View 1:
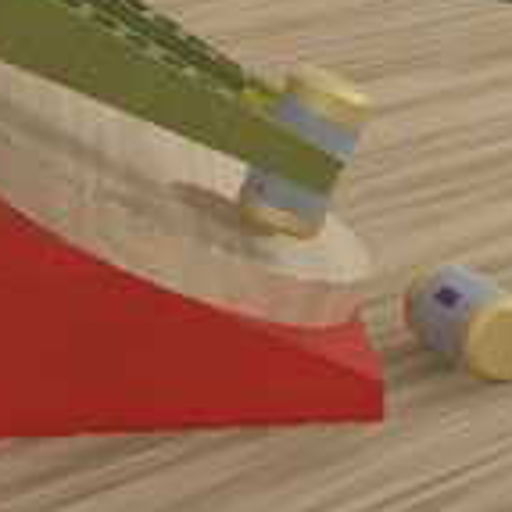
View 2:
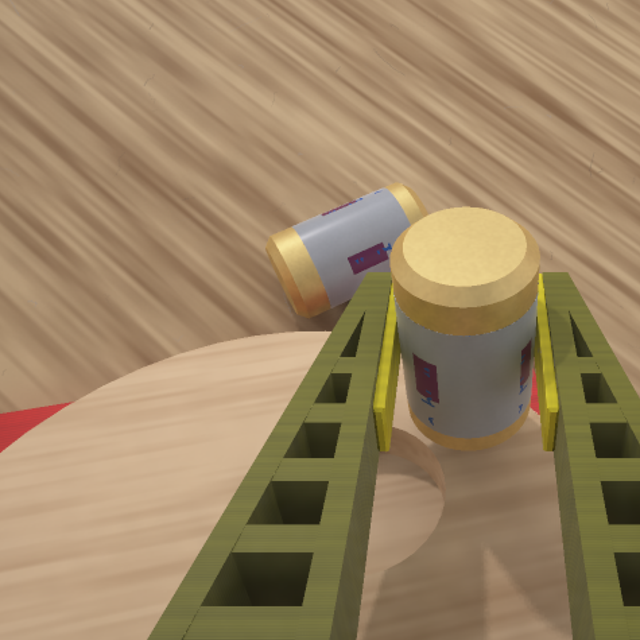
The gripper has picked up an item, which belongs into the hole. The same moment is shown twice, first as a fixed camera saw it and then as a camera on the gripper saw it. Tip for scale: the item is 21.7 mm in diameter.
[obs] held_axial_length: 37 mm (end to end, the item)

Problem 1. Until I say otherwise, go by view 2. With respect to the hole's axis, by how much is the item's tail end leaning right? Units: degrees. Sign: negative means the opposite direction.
-1
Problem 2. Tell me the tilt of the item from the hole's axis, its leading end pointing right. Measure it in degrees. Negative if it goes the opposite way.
1
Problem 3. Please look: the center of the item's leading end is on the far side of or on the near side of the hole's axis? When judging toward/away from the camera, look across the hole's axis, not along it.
Far side
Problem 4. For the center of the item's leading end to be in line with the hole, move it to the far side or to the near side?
Near side
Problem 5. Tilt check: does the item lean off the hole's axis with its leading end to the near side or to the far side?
Far side
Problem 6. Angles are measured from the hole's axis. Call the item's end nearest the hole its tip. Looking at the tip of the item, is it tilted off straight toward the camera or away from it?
Away
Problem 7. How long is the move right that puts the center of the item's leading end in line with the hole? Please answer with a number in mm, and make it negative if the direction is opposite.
-20
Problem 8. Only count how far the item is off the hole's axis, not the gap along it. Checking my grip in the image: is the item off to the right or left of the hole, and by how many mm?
Right, 20 mm
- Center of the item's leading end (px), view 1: [274, 223]
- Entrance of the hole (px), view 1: [222, 209]
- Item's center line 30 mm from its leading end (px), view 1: [323, 108]
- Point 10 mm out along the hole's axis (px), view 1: [239, 173]
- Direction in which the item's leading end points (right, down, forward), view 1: [-0.39, 0.92, 0.03]
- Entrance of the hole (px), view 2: [358, 493]
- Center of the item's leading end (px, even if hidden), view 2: [469, 405]
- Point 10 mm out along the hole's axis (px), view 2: [352, 457]
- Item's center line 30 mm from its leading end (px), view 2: [465, 282]
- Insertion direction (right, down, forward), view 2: [0.00, 0.77, 0.63]
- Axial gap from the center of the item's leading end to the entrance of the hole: 7 mm
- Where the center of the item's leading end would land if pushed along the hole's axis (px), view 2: [469, 429]
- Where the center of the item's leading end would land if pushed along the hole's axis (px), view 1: [261, 249]
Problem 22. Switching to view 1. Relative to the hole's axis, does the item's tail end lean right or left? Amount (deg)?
Left, 3°
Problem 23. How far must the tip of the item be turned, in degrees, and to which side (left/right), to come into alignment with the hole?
3 degrees, left
